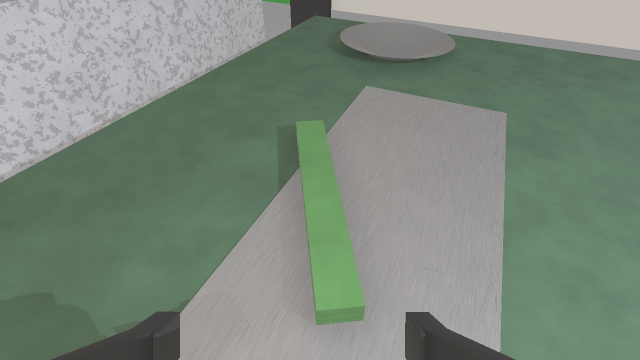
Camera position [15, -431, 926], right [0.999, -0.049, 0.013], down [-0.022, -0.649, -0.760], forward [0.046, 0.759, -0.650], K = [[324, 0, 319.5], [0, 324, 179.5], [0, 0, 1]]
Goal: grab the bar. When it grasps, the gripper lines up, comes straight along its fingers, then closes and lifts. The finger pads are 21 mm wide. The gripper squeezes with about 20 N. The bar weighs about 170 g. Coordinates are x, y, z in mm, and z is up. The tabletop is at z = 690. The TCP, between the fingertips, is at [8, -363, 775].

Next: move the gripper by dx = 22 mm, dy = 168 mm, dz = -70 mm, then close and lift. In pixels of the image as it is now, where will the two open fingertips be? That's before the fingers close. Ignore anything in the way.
[269, 194] and [372, 194]

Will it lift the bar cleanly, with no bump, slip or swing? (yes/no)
yes
